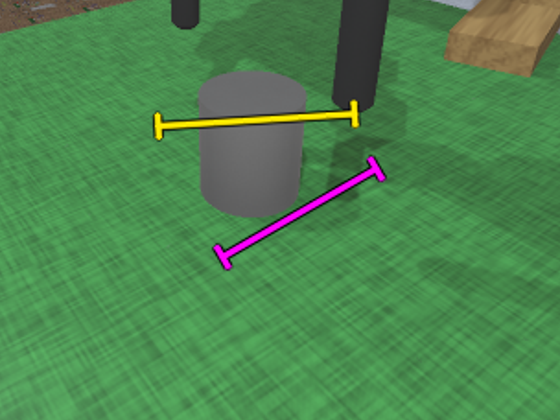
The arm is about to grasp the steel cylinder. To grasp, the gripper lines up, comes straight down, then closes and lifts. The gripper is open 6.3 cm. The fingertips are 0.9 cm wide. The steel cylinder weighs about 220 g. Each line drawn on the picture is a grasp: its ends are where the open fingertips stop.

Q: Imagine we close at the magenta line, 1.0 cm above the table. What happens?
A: The fingers miss it, and close on air.
